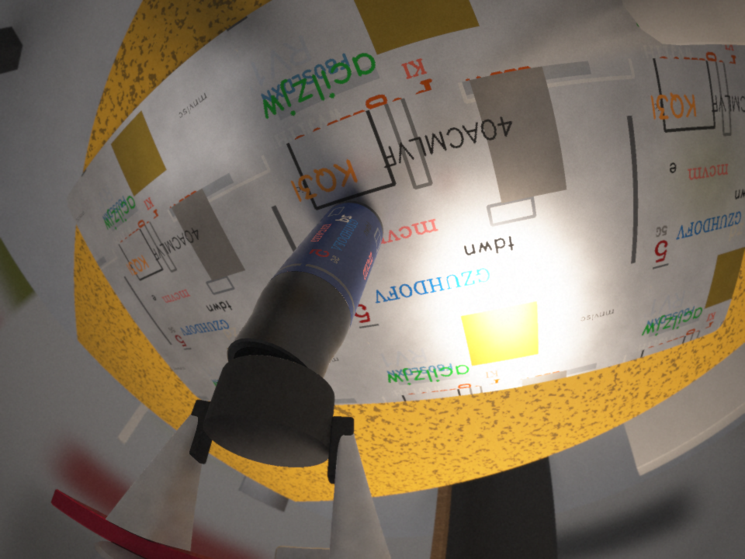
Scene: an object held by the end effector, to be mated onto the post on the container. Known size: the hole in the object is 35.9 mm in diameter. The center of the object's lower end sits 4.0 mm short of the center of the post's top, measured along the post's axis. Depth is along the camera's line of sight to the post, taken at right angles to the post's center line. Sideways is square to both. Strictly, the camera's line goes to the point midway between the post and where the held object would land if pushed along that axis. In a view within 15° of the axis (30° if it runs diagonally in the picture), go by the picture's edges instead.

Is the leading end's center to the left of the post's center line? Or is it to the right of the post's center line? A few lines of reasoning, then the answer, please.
Leading end at (276, 391), post at (269, 376)
Gap along the axis ≈ 4.0 mm
Pushed straight on, it lands at (281, 382)
Its miss has a component of 12.7 px to the right
Scale that way ≈ 2.87 px/mm
Offset = 12.7 / 2.87 = 4.4 mm
Answer: Right

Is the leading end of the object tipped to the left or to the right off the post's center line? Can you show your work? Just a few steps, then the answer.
Leading end at (276, 391)
20 mm back along its center line: (265, 443)
If it were straight, that would be at (253, 439)
The difference has a component of 12.8 px to the right
At about 3.28 px/mm, that's 12.8 / 3.28 = 3.9 mm
Its back end leans asin(3.9 / 20) = 11° that way, so its leading end points to the left
Answer: Left
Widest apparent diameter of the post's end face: 97 px
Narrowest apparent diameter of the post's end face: 50 px
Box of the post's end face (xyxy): [228, 341, 315, 405]
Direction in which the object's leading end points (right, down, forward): [0.01, -0.61, 0.79]
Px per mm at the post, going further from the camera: 1.4
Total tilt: 11 degrees
